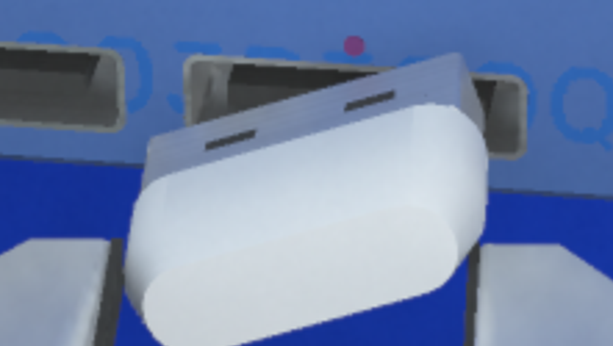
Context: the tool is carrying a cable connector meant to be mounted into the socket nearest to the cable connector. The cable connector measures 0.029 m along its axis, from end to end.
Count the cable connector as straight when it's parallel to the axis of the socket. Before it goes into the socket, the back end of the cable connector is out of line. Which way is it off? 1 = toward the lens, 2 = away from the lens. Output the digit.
1
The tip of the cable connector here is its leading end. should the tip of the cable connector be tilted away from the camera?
no
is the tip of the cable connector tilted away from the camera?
yes
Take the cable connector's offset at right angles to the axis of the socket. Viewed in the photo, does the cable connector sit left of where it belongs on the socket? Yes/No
Yes
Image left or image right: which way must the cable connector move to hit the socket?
Image right
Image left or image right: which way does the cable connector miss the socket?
Image left
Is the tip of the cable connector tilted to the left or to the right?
The tip is tilted to the left.
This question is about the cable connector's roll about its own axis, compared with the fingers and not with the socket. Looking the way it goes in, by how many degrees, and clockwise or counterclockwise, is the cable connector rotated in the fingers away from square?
It's rotated 18° counterclockwise away from square.
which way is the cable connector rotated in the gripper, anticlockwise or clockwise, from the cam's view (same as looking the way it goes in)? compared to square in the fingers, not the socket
anticlockwise
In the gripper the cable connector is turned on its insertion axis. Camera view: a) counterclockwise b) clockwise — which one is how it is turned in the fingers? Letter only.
a
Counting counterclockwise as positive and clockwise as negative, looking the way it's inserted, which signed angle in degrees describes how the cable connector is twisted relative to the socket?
18°
